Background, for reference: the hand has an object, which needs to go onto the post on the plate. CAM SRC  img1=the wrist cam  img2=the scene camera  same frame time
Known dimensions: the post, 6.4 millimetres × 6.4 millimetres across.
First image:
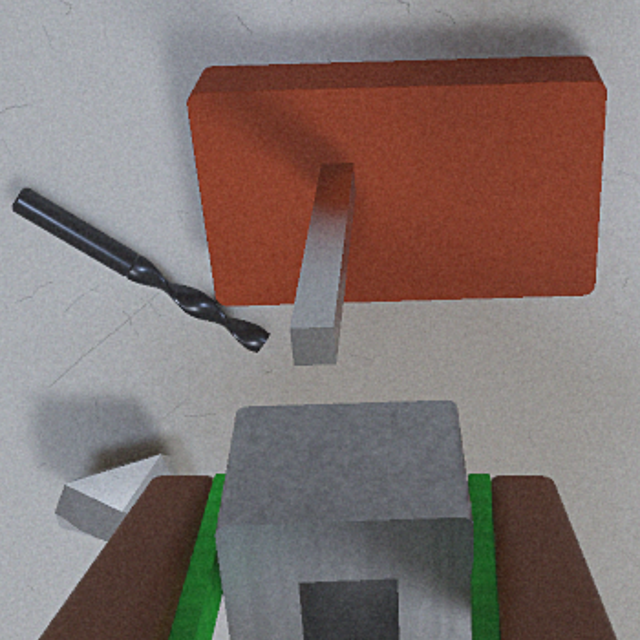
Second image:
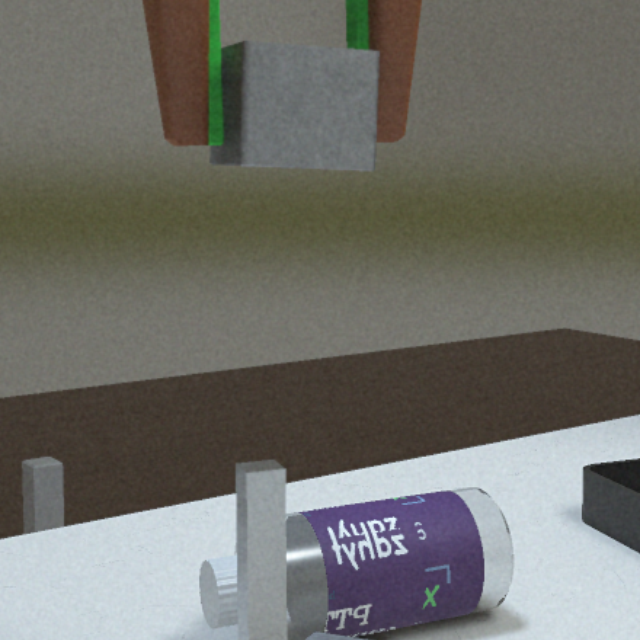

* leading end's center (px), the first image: [351, 490]
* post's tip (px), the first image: [313, 346]
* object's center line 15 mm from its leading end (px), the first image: [350, 585]
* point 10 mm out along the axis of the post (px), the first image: [308, 382]
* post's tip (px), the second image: [260, 466]
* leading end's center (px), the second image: [290, 167]
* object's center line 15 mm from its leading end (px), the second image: [293, 77]
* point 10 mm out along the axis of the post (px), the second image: [259, 404]
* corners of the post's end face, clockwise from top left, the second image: [235, 463], [273, 459], [285, 468], [246, 473]
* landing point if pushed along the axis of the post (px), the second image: [292, 447]
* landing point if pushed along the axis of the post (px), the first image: [366, 287]

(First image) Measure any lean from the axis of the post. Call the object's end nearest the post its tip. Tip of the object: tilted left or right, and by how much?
Left by 2°

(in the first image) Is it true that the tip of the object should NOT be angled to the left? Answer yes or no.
yes

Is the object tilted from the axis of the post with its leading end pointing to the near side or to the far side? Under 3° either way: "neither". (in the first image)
neither

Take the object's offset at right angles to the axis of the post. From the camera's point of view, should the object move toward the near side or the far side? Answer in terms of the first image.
Toward the far side.

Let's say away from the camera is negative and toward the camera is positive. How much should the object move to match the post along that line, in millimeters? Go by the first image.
-10.7 mm
